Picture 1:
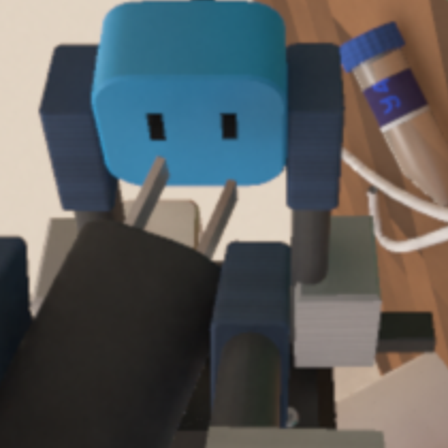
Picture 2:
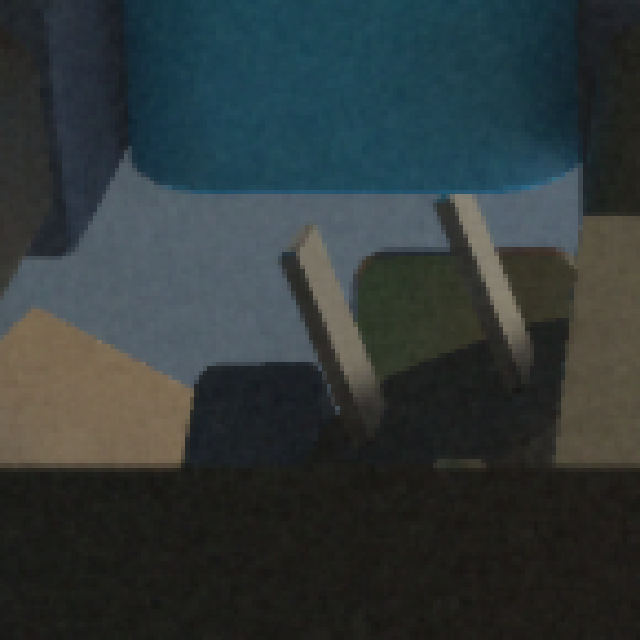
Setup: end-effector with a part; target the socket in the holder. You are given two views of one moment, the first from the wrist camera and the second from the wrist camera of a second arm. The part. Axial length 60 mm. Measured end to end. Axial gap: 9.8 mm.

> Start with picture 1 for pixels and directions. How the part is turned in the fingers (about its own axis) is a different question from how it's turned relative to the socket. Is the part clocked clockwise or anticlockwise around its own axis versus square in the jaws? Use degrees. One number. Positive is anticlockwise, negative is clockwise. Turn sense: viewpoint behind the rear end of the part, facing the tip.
1

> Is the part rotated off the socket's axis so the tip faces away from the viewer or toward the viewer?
Toward

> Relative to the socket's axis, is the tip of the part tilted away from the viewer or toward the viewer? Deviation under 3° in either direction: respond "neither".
Toward

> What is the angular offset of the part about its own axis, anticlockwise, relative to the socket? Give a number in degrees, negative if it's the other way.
0

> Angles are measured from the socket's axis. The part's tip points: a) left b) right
b

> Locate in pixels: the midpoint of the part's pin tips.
x=199, y=175

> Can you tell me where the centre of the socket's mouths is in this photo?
x=192, y=126

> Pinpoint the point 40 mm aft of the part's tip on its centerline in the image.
x=94, y=399

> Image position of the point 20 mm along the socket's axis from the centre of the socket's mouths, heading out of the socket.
x=186, y=224

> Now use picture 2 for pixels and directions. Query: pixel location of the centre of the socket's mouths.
x=388, y=86

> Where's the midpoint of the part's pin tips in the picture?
x=371, y=210

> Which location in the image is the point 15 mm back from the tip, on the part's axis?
x=440, y=386

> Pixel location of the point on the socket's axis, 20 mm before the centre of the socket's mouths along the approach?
x=395, y=324

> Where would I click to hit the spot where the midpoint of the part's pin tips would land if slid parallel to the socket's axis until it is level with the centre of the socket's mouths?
x=367, y=91

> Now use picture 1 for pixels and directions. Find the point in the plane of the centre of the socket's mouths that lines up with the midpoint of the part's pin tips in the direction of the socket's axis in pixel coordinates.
x=201, y=130

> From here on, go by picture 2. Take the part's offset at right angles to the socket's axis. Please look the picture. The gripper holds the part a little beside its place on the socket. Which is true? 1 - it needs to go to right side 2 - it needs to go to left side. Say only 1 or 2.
1

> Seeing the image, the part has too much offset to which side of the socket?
The left
